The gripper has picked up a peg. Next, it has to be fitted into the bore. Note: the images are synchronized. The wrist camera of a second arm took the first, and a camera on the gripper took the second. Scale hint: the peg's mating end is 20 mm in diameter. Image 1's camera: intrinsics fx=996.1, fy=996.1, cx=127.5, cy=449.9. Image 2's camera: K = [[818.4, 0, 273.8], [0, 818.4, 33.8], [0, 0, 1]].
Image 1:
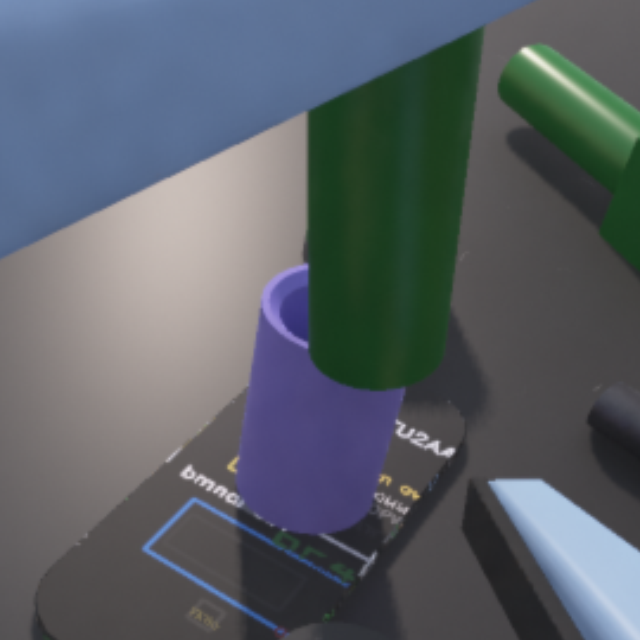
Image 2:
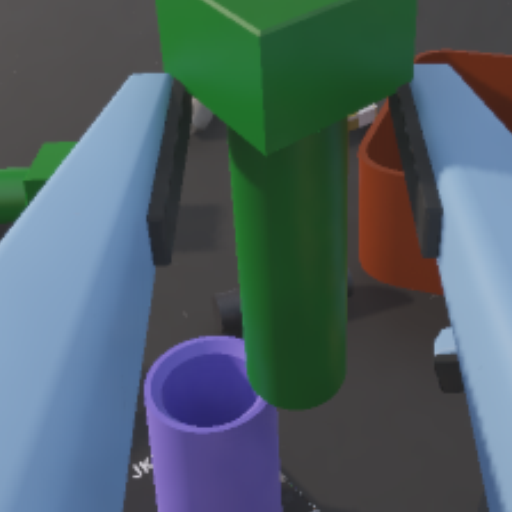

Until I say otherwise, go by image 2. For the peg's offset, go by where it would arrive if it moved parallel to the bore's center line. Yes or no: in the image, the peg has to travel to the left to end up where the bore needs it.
Yes
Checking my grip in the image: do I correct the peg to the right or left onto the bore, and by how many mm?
Left, 17.7 mm
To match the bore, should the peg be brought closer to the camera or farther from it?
Farther
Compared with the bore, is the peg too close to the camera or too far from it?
Too close
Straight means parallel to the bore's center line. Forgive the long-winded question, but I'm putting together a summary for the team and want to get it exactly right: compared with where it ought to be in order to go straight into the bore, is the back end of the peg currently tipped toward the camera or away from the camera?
Toward
